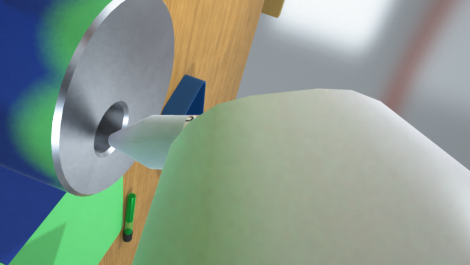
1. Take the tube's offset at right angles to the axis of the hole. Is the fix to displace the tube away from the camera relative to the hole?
Yes

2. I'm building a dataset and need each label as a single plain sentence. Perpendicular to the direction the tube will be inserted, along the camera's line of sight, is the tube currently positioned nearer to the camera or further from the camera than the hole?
It is positioned nearer to the camera.

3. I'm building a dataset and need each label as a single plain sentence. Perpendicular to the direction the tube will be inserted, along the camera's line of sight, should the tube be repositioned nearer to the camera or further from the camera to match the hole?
It should be repositioned further from the camera.

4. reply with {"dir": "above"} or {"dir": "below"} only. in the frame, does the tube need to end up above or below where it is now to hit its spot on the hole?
{"dir": "above"}

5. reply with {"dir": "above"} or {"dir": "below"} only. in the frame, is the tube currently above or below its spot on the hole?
{"dir": "below"}

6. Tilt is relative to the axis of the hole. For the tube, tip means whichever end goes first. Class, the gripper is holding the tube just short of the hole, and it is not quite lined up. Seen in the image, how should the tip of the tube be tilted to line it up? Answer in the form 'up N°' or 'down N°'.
up 16°

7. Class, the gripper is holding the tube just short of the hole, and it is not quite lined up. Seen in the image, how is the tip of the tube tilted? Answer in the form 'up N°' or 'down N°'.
down 16°

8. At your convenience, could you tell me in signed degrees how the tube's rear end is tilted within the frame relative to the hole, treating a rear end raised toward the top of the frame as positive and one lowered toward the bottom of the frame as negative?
+16°

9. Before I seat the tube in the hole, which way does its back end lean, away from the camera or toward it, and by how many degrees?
Toward the camera, by 15 degrees.

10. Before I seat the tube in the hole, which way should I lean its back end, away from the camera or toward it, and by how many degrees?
Away from the camera, by 15 degrees.
